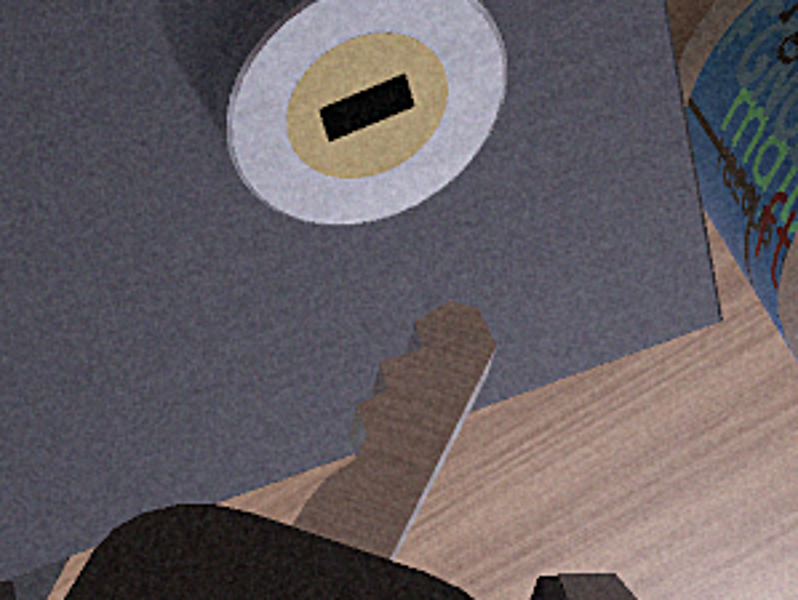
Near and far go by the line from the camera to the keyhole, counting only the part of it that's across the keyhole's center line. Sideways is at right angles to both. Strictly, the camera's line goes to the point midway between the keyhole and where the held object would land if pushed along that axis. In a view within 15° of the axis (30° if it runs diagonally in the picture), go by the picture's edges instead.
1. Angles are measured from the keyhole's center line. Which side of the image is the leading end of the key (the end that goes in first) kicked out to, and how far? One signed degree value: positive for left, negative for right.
-29°
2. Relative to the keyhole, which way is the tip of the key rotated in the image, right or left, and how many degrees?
Right, 29 degrees
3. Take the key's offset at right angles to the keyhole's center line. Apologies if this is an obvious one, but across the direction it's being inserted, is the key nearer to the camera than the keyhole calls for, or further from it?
nearer
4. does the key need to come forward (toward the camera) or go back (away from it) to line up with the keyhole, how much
back, 1.4 mm
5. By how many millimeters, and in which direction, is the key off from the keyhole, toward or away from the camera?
1.4 mm toward the camera
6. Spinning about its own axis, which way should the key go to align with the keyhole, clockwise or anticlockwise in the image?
It should go anticlockwise.
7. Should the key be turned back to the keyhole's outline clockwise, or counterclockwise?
counterclockwise
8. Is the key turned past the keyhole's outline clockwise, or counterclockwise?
clockwise
